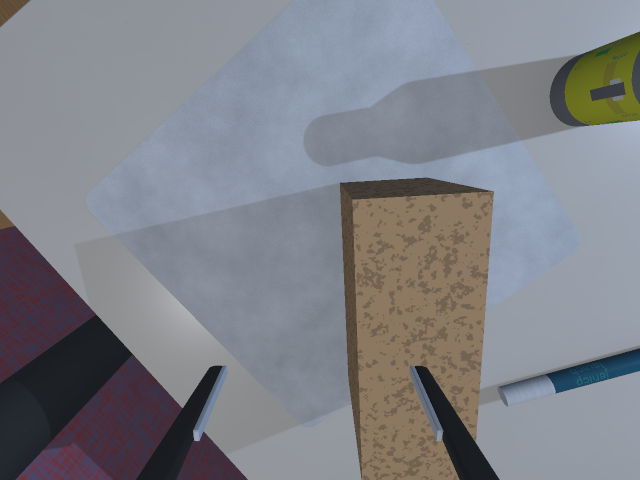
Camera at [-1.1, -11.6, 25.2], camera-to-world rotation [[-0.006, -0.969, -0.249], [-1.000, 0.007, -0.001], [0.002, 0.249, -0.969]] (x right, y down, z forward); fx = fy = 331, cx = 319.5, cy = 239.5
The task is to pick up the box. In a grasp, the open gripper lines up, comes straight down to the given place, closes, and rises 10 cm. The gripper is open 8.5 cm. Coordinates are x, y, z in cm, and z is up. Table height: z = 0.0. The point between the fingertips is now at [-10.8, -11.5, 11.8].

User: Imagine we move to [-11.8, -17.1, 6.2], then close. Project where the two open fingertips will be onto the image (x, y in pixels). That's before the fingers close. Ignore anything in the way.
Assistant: [340, 326] and [473, 327]

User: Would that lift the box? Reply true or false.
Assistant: true

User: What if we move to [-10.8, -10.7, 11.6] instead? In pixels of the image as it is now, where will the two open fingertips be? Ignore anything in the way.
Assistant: [212, 367] and [393, 368]

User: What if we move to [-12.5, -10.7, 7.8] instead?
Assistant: [233, 352] and [376, 352]

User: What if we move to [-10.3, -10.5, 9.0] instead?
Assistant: [223, 329] and [379, 329]

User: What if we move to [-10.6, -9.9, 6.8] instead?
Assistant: [223, 314] and [362, 314]

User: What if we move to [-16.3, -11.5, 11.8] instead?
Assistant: [236, 463] and [403, 463]

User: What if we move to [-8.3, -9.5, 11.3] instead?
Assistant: [183, 315] and [367, 315]

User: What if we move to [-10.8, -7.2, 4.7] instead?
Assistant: [192, 303] and [318, 304]

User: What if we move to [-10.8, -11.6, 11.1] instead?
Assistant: [234, 360] and [408, 360]
